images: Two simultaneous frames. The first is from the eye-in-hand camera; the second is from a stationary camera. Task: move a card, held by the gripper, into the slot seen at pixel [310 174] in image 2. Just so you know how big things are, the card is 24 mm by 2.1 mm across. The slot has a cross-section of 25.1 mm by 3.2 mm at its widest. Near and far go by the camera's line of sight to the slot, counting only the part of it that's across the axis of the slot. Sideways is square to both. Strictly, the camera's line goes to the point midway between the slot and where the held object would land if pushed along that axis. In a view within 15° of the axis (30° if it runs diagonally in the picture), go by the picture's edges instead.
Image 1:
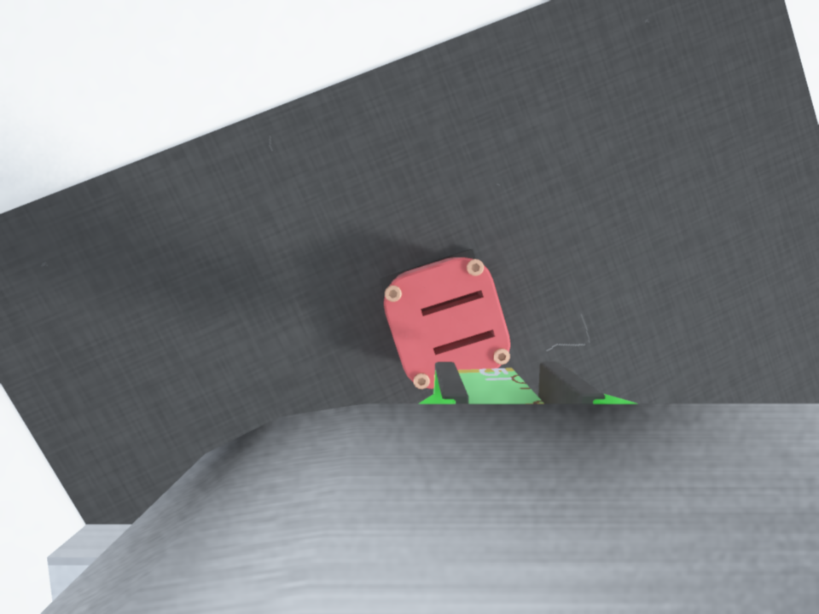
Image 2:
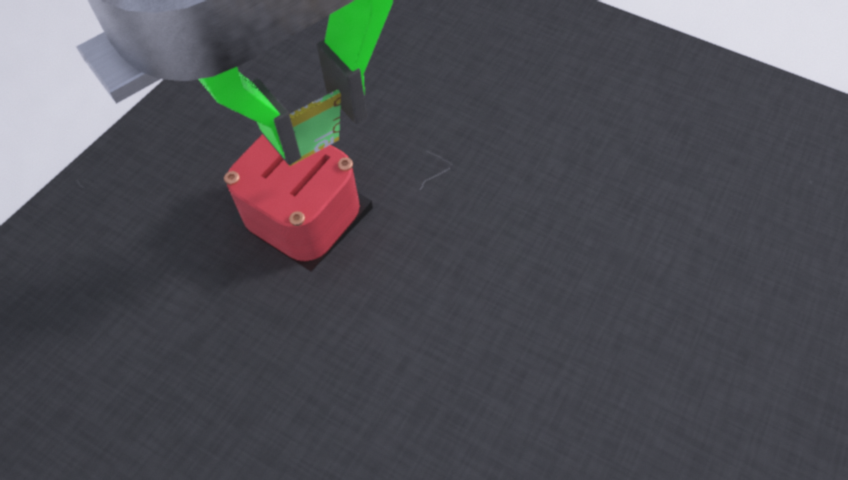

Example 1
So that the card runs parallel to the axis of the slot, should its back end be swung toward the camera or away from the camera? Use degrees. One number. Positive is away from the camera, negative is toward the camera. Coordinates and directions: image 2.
4
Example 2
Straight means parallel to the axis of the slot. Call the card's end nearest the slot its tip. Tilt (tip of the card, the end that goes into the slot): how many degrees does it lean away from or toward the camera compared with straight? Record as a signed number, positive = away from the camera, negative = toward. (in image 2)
4°
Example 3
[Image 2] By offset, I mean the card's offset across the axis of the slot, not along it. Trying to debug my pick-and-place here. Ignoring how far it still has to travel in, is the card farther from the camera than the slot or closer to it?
Closer
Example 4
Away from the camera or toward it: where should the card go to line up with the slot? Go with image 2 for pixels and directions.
Away from it
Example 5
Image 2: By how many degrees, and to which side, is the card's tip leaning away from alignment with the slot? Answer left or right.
8 degrees, left
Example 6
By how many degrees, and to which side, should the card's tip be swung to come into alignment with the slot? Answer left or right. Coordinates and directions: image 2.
8 degrees, right
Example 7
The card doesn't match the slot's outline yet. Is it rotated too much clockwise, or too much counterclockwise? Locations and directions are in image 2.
It's rotated too much clockwise.
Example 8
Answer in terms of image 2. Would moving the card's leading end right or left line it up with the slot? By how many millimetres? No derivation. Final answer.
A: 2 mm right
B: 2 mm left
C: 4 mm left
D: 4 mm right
C
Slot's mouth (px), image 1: (464, 342)
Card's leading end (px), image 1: (477, 371)
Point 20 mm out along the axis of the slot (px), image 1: (471, 354)
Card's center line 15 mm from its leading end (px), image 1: (490, 391)
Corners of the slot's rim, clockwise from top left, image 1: (432, 347), (493, 329), (495, 336), (435, 355)
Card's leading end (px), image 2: (313, 151)
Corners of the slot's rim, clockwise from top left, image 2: (325, 153), (330, 156), (294, 196), (289, 193)
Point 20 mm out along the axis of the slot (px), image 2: (302, 148)
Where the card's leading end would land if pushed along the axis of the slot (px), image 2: (320, 181)
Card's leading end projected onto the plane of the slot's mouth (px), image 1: (468, 355)
